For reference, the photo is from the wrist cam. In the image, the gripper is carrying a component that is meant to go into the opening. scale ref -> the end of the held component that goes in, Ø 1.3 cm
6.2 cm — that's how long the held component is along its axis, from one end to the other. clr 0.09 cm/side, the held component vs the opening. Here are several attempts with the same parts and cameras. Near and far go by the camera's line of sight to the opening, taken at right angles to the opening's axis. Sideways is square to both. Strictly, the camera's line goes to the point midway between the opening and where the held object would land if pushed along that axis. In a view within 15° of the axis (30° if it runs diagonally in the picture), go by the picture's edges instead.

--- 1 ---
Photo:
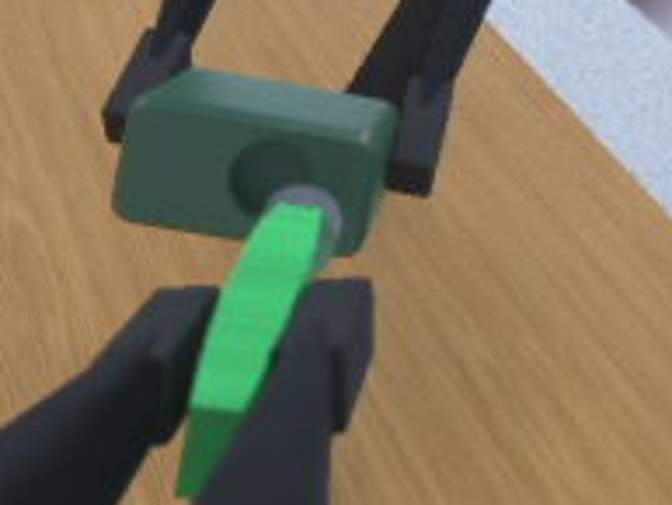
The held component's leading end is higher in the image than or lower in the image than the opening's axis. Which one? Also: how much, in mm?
Lower, 3.7 mm

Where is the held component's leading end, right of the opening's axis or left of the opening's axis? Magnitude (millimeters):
Right, 7.6 mm

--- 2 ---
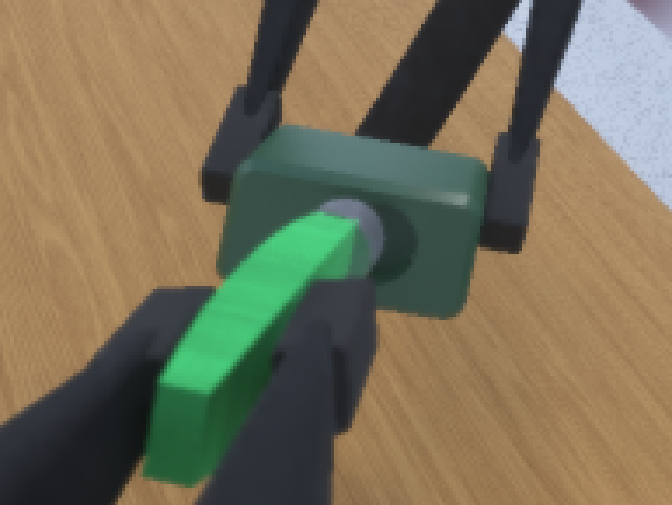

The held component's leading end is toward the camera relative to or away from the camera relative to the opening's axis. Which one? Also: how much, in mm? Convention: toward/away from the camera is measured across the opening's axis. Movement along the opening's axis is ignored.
Toward, 3.6 mm

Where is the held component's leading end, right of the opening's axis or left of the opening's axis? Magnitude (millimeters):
Left, 5.0 mm

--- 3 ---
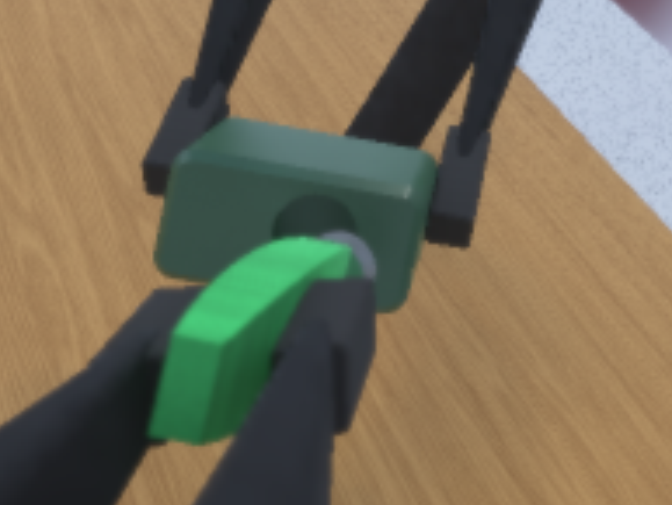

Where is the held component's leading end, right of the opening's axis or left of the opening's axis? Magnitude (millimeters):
Right, 6.3 mm

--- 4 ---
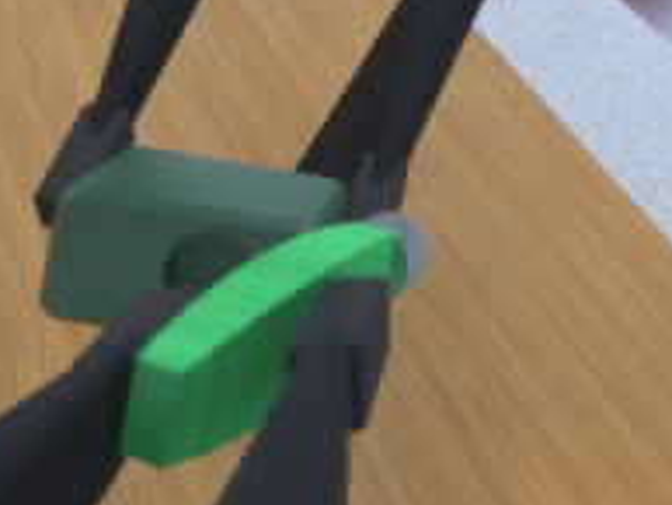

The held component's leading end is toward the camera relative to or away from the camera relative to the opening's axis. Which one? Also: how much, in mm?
Toward, 19.6 mm

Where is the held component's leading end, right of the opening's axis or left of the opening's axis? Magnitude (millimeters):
Right, 24.3 mm

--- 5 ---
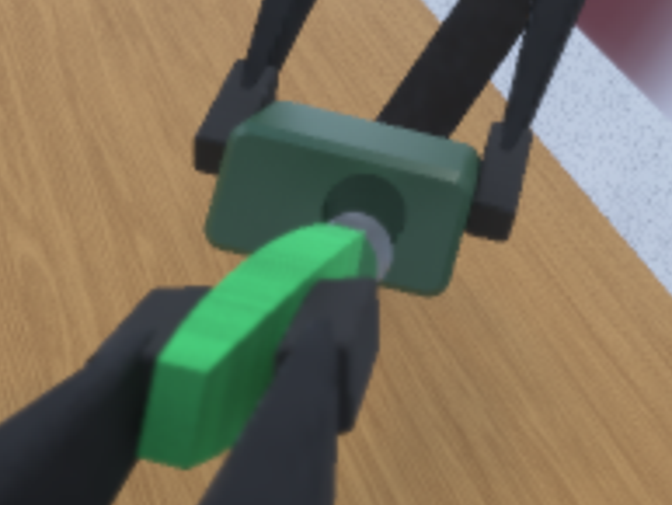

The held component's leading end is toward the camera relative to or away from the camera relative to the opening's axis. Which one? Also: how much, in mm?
Away, 2.2 mm

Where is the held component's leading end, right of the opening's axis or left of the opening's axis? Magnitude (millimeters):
Right, 1.7 mm

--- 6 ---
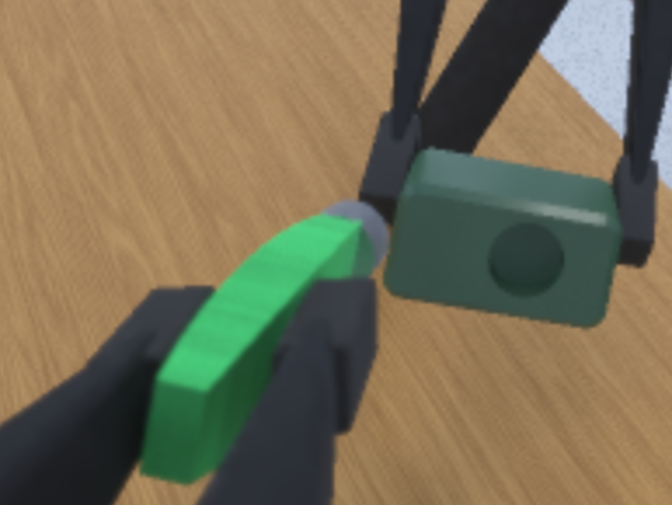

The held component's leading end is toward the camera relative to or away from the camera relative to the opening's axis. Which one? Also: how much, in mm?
Toward, 8.1 mm

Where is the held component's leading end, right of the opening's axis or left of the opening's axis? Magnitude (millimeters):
Left, 31.4 mm

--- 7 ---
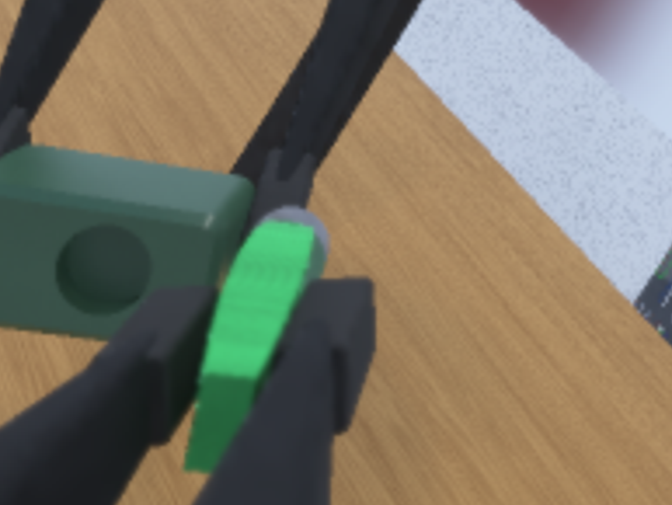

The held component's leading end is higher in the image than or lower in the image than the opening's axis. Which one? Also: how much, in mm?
Higher, 3.0 mm

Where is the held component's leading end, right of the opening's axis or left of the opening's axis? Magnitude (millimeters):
Right, 29.5 mm
